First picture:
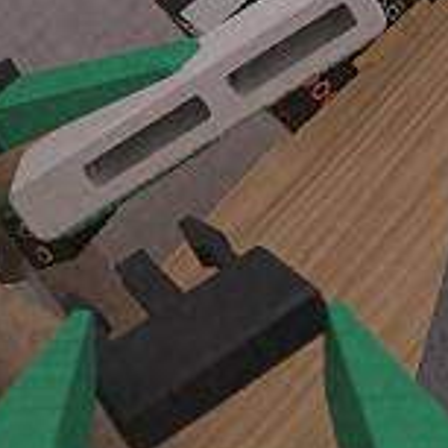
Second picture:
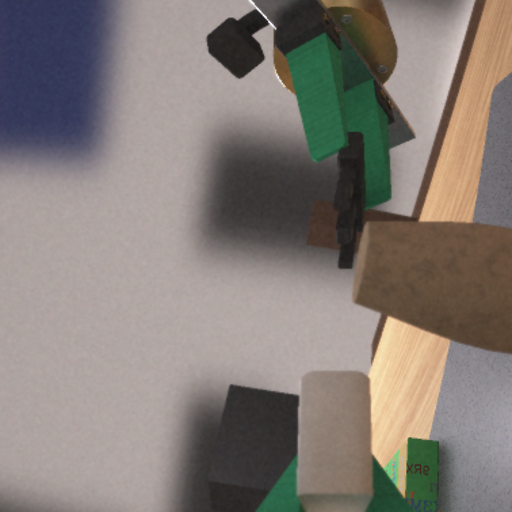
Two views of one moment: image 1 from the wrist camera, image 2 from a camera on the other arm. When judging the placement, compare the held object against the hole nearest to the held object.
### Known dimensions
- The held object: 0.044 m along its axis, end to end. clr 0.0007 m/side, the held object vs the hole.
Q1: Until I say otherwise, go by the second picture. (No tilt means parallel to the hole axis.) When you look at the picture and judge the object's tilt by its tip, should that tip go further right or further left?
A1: The tip should go further right.

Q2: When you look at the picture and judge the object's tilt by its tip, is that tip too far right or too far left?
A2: The tip is too far left.

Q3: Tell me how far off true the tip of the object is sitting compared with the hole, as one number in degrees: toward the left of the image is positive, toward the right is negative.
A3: 6°

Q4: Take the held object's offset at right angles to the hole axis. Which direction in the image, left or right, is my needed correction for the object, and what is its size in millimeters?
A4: Left, 3 mm

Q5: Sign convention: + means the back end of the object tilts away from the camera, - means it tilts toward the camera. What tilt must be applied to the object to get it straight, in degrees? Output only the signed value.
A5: -16

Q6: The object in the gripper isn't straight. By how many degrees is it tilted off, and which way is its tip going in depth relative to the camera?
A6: 16°, tip toward the camera

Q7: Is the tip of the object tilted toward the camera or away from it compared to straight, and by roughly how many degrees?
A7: Toward the camera, 16°

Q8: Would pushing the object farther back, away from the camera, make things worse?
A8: No

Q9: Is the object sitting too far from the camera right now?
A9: No
